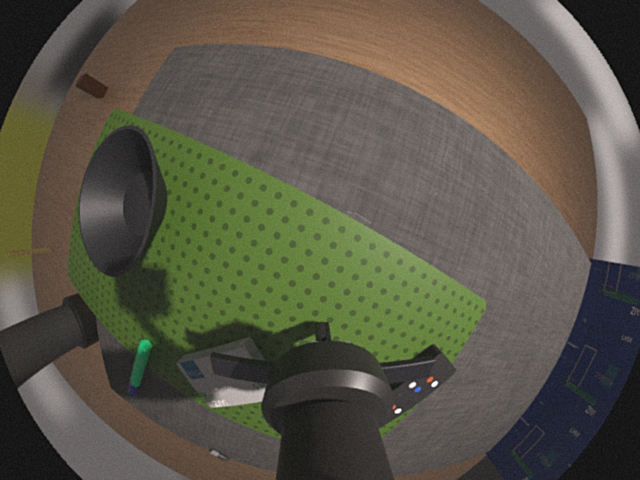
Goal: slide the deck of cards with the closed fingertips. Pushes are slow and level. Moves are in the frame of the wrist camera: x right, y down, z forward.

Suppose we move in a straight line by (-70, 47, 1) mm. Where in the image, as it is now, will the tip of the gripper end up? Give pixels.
(246, 368)

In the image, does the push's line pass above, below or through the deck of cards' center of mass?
Through it

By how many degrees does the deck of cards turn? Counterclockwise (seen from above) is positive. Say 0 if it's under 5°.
0
